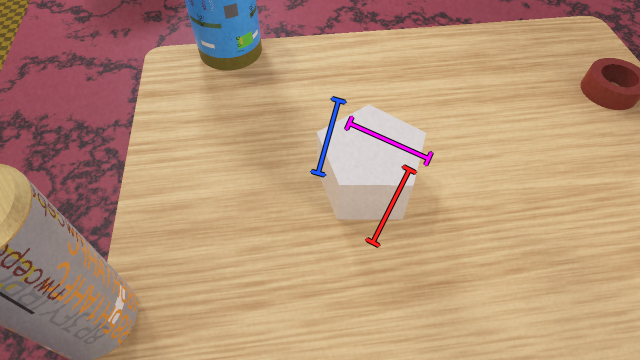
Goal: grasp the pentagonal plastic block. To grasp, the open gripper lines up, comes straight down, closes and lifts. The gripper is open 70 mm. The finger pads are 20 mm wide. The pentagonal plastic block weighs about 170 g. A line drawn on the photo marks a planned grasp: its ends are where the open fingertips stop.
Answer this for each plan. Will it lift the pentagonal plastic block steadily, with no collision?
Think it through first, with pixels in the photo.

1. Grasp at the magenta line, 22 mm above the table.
Open fingertips: (349, 123) and (428, 158)
Way in: clear.
The fingers overlap it by 23 mm from their tips.
Width at the pads: 58 mm
Once gripped, the pads press on it about 20° from head-on.
Weight: about 170 g
Center of mass: (369, 165), 30 mm horizontally from the middle of where it's gripped
The pads can hold that.
Answer: Yes
